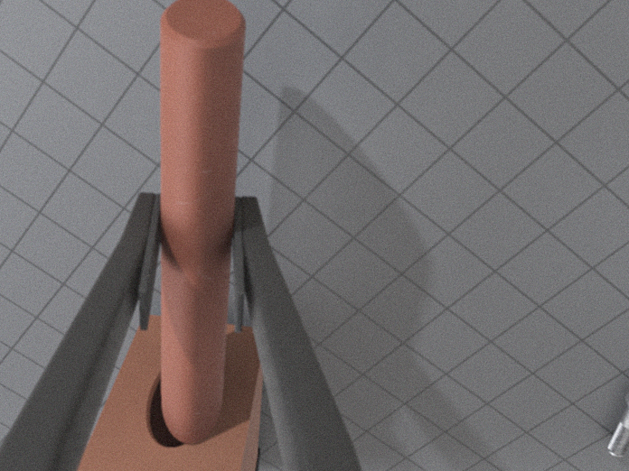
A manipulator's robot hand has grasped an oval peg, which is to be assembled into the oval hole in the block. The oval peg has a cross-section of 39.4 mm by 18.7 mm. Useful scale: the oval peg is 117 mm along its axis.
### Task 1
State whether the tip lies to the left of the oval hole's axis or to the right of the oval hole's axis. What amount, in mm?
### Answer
right, 2.5 mm
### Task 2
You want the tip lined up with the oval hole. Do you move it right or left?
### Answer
left
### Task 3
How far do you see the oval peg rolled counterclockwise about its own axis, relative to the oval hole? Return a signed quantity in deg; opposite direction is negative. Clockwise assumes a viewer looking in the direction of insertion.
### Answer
10
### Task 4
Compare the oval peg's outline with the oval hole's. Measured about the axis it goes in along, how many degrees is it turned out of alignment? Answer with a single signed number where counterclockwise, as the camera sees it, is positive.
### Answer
+10 degrees
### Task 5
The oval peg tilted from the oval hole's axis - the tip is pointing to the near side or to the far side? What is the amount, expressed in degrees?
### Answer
far side, 1°
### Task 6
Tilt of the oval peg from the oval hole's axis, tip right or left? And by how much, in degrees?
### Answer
left, 1°
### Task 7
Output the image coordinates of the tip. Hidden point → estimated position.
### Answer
[192, 395]
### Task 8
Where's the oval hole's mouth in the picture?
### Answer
[184, 394]
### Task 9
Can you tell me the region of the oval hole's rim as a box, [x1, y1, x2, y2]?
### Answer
[149, 350, 216, 444]
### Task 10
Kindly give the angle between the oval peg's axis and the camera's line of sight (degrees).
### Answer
44°
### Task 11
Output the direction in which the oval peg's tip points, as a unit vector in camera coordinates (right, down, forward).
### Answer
[-0.08, 0.85, 0.53]
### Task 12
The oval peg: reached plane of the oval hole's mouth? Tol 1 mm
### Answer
yes
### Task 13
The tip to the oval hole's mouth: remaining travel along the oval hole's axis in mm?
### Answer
0.4 mm
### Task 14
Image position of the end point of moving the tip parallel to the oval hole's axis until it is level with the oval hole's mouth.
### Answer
[192, 395]
